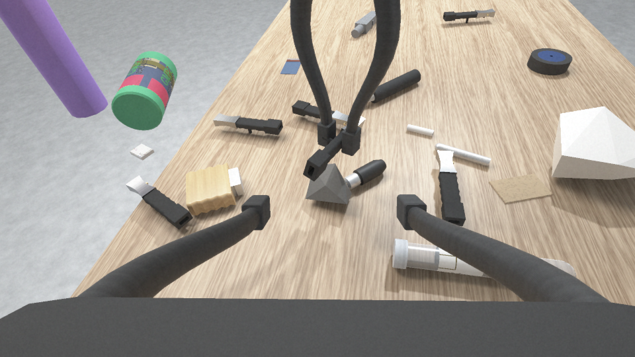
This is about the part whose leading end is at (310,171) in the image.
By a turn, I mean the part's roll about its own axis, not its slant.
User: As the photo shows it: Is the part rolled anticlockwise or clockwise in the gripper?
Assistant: Clockwise
